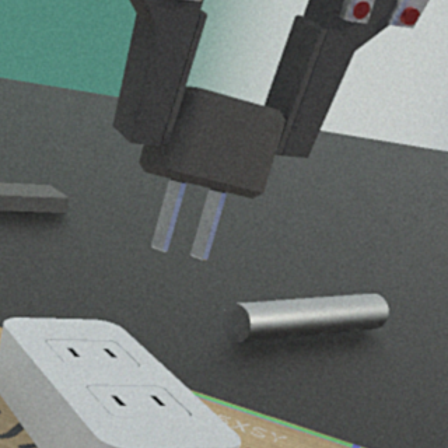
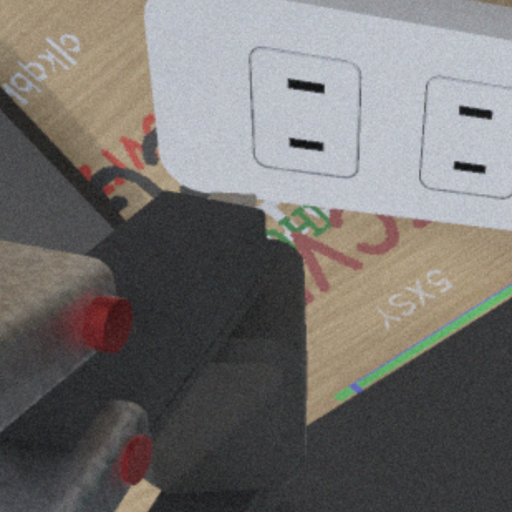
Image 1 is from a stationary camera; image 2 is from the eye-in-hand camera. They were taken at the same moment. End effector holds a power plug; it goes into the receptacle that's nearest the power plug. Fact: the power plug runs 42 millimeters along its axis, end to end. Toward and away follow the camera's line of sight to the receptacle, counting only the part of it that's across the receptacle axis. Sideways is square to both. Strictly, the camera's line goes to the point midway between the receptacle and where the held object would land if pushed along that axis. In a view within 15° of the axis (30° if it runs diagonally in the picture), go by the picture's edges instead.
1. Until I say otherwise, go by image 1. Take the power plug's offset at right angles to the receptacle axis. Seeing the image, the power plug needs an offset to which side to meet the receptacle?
The left
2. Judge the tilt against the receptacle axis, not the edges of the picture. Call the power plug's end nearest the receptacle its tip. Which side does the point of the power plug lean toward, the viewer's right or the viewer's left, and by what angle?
The viewer's left, 3°
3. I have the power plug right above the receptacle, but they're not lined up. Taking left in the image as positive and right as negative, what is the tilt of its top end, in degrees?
-3°
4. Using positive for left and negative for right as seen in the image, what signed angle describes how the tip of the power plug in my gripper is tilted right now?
3°
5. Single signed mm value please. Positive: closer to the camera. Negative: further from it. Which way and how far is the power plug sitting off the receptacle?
2.7
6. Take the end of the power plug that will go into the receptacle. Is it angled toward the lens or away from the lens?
Toward the lens
